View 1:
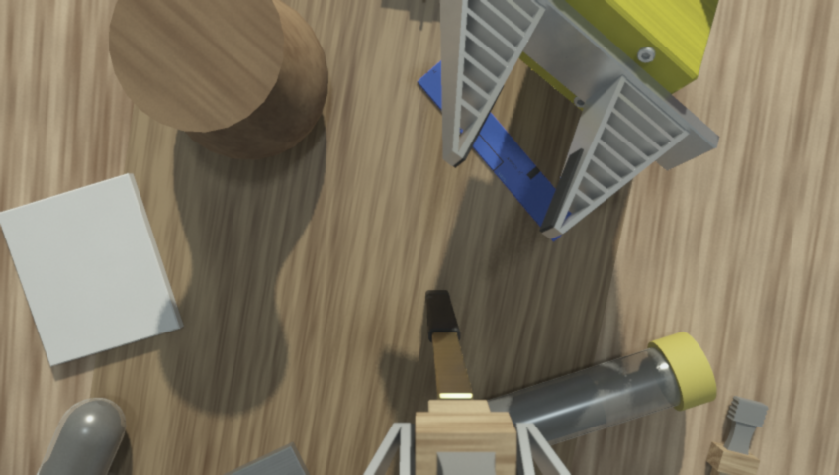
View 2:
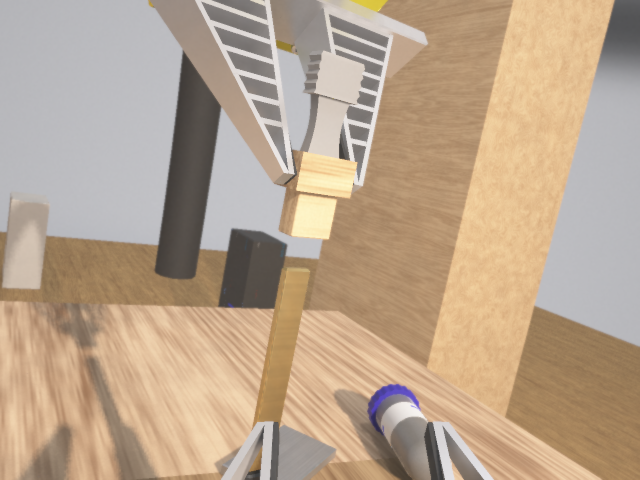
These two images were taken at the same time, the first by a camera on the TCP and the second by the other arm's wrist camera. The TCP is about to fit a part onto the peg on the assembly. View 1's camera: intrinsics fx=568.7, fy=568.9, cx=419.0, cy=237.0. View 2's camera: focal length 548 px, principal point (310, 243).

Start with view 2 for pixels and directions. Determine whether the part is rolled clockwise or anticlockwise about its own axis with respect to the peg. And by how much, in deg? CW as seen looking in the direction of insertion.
0.0°
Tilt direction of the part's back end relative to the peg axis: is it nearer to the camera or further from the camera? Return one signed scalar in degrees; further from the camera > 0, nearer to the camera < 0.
-0.4
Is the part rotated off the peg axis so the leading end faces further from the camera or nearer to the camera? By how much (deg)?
Further, 0.4°
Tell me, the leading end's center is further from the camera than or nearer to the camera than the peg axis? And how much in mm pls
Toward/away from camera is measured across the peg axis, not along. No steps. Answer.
Further, 0.2 mm
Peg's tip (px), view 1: (455, 400)
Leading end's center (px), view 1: (457, 415)
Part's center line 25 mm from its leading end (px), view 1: (467, 470)
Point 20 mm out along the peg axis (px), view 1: (462, 436)
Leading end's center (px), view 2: (303, 235)
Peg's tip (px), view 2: (296, 267)
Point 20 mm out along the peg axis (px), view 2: (310, 196)
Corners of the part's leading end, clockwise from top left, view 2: (277, 230), (314, 234), (329, 240), (291, 236)
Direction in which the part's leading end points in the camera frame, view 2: [-0.19, 0.97, 0.16]
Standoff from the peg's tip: 9.2 mm
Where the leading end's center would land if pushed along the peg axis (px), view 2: (297, 267)
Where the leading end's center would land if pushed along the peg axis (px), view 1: (454, 400)
